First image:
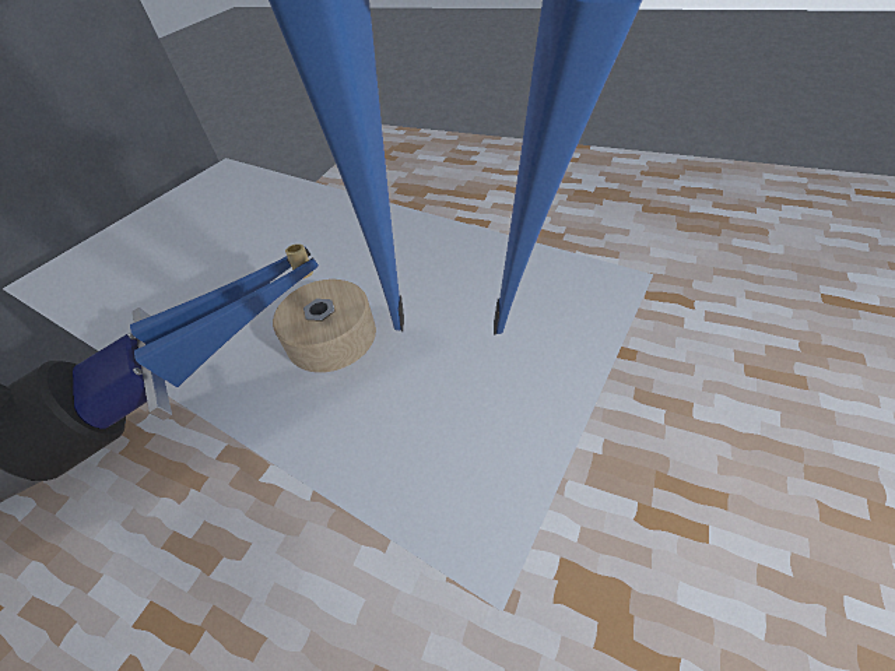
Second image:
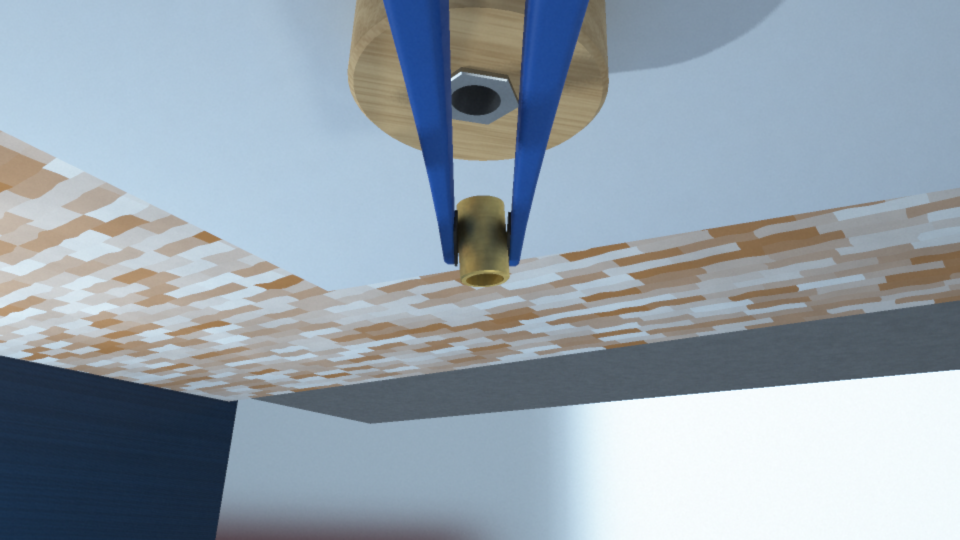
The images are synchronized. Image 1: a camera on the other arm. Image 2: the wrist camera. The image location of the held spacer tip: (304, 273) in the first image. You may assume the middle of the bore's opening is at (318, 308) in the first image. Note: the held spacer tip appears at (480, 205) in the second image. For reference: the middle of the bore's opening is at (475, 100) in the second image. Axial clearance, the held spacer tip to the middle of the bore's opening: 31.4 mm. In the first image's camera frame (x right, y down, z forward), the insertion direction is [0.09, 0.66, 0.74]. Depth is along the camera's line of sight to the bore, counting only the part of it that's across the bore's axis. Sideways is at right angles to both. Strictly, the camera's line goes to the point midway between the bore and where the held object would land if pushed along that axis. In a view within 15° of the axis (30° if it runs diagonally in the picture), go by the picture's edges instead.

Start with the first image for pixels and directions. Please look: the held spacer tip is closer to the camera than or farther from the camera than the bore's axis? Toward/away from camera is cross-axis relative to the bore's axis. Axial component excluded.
Farther
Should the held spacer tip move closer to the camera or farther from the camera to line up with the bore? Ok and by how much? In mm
Closer, 2.3 mm
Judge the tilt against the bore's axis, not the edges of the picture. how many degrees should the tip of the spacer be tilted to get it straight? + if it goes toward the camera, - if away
-5°
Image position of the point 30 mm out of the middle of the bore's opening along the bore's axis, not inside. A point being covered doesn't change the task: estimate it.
(305, 277)
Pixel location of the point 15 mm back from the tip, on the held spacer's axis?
(297, 254)
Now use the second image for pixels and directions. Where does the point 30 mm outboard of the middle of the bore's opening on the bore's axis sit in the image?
(471, 199)
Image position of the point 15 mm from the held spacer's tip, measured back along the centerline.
(483, 261)
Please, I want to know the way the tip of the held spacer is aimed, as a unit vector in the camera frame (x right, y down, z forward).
[-0.06, -0.94, 0.33]
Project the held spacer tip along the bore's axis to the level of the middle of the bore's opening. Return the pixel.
(483, 102)
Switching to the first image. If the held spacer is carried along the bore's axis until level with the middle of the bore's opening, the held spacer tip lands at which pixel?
(318, 306)
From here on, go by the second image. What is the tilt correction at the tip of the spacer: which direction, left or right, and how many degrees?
Right, 5°
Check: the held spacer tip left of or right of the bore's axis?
Right
